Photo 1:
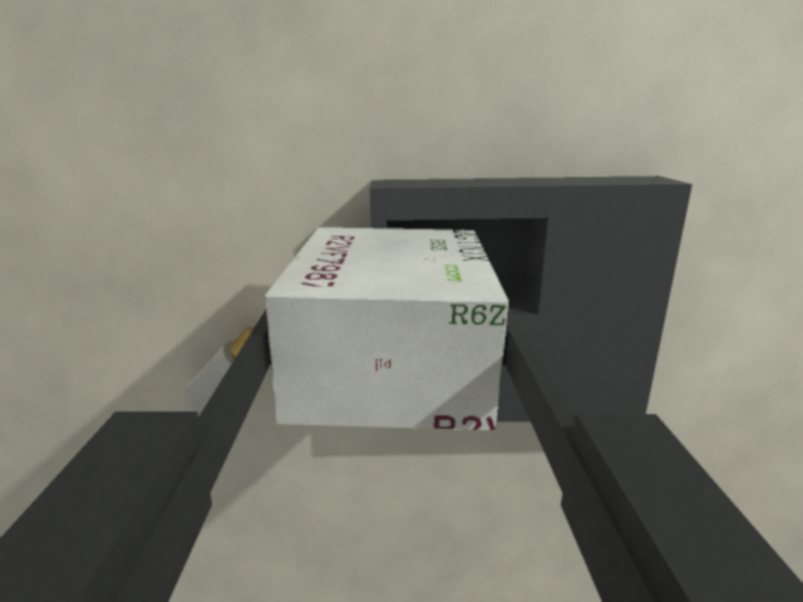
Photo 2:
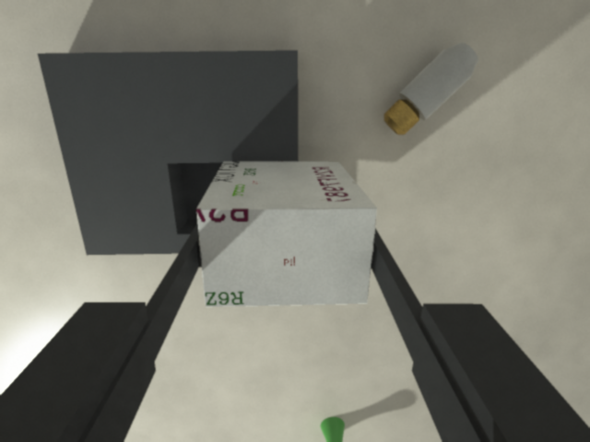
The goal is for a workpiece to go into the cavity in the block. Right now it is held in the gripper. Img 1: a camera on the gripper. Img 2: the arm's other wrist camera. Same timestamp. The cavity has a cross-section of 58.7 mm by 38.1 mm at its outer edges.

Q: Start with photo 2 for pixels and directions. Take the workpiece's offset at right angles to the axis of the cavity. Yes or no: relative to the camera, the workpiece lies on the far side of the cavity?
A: No
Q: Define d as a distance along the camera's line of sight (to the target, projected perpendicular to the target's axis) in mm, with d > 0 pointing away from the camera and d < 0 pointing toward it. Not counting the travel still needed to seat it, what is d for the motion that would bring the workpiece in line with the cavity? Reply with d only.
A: 9.2
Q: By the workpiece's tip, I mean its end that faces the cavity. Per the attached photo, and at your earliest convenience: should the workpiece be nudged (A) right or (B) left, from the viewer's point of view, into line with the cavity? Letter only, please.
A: B
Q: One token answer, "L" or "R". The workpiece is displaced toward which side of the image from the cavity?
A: R
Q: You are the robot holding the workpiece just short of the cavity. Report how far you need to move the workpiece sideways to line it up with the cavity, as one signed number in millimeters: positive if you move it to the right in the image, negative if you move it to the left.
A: -24.8 mm
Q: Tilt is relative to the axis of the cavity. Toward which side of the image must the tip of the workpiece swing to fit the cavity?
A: Right
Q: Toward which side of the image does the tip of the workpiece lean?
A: Left
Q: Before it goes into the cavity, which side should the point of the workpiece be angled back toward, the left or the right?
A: It should be angled back toward the right.
